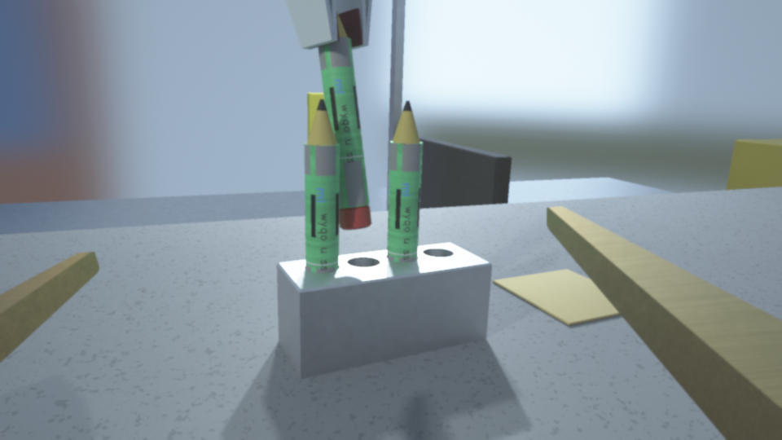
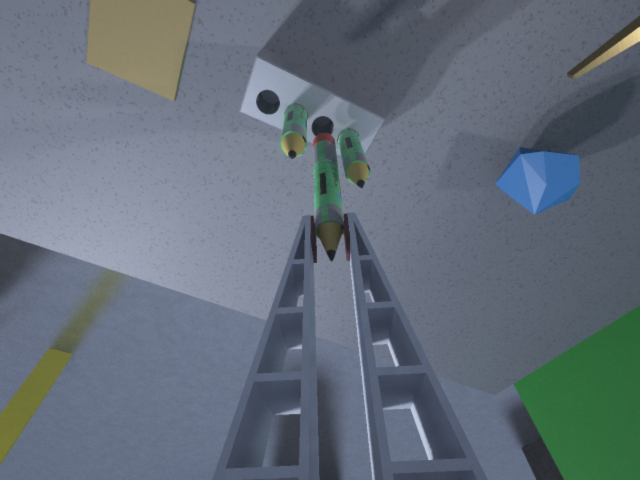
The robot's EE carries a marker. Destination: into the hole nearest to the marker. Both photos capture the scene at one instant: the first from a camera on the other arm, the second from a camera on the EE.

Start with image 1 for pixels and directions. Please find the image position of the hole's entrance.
(363, 262)
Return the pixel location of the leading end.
(356, 227)
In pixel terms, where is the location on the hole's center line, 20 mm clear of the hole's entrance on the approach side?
(364, 216)
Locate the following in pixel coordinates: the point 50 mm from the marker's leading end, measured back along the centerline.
(342, 107)
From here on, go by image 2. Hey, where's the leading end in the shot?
(324, 142)
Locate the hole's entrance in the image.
(322, 127)
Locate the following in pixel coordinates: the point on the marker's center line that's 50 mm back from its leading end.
(327, 194)
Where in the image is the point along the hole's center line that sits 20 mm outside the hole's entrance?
(324, 138)
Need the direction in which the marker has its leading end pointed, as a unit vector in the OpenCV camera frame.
[-0.03, -0.73, 0.68]
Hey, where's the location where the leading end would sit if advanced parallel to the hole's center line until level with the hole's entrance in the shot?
(323, 134)
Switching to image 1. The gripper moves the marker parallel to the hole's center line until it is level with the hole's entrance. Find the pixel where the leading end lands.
(355, 259)
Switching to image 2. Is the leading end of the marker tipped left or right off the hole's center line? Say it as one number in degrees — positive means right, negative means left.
+1
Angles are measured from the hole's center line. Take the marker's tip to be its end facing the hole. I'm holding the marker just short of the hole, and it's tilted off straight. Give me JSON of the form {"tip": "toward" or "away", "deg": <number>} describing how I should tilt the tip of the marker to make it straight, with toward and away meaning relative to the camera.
{"tip": "away", "deg": 10}
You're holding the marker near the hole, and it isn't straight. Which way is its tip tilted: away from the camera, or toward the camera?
toward
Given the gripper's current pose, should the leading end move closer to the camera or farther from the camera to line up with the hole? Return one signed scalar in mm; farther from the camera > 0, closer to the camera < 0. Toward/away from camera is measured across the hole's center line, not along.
-4.3
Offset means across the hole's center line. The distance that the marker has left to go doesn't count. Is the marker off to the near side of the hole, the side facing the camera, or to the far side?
far
